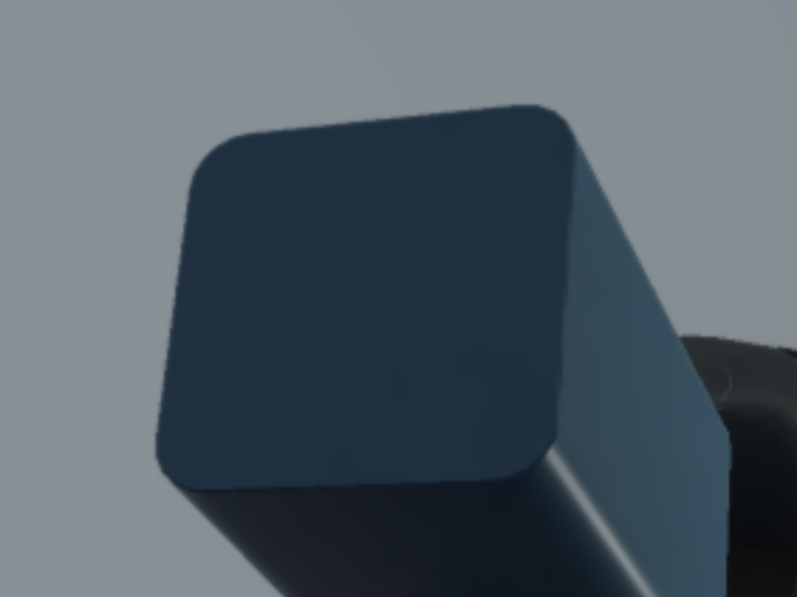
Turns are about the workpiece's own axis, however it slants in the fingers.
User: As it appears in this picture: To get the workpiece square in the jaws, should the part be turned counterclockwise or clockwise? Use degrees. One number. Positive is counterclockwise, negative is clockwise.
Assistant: -14

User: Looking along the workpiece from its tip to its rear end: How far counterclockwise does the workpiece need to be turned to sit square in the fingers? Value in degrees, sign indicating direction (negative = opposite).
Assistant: -14

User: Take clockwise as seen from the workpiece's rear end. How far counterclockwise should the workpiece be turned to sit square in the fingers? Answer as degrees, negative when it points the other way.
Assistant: +14

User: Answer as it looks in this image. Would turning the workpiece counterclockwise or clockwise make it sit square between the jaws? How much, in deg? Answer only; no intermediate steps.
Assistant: 14° clockwise
